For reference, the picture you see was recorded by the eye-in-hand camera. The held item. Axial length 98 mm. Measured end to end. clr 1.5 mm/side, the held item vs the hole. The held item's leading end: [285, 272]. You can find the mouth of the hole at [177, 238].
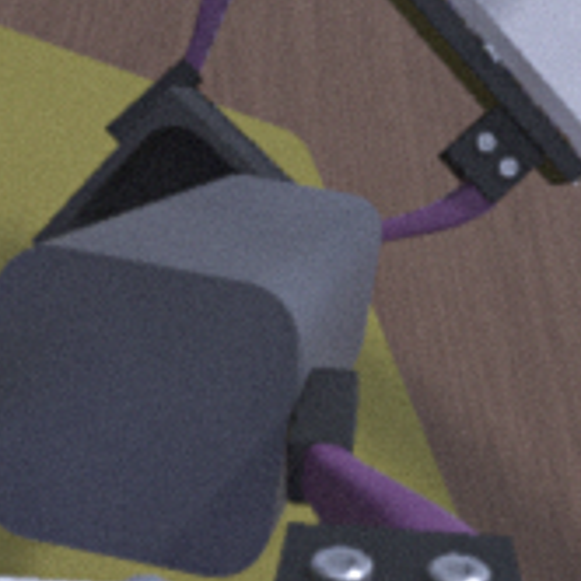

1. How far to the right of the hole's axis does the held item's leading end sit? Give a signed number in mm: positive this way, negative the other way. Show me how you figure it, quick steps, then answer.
Tip at [285, 272], hole at [177, 238]
Gap along the axis ≈ 11.6 mm
Pushed straight in, it lands at [290, 264]
Its miss has a component of 112.4 px to the right
Scale that way ≈ 4.48 px/mm
Offset = 112.4 / 4.48 = 25.1 mm
Answer: +25.1

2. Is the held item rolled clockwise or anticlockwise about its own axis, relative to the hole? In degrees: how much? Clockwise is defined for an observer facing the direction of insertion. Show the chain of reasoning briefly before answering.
Across its tip, its midline runs from [199, 256] to [372, 288]
Matched to the hole, that would run from [221, 210] to [349, 334]
So it's rolled about 34° anticlockwise
Answer: anticlockwise, 34°

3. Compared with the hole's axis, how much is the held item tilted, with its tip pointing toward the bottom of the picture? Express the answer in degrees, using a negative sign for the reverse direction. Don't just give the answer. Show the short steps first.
Tip at [285, 272]
50 mm back along its center line: [228, 325]
If it were straight, that would be at [254, 321]
The difference has a component of 4.9 px toward the bottom of the picture
At about 5.95 px/mm, that's 4.9 / 5.95 = 0.8 mm
Its rear end leans asin(0.8 / 50) = 1° that way, so its tip points toward the top of the picture
Answer: -1

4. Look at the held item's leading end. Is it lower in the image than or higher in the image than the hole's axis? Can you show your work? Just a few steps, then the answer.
Tip at [285, 272], hole at [177, 238]
Gap along the axis ≈ 11.6 mm
Pushed straight in, it lands at [290, 264]
Its miss has a component of 24.5 px toward the bottom of the picture
Scale that way ≈ 4.46 px/mm
Offset = 24.5 / 4.46 = 5.5 mm
Answer: lower

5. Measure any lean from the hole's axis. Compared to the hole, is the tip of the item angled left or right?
Right.

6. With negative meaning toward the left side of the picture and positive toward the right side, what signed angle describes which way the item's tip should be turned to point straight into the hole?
-5°

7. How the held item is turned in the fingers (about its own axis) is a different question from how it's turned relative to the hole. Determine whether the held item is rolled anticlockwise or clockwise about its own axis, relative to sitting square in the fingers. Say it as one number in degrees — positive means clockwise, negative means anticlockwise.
+7

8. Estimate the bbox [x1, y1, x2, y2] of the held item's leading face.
[187, 168, 388, 374]

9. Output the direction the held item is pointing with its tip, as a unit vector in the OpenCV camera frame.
[0.12, -0.18, 0.98]

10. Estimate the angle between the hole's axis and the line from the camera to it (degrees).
14°

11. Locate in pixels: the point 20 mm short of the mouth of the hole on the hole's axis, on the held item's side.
[157, 251]

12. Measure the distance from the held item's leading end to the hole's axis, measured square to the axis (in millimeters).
25.7 mm
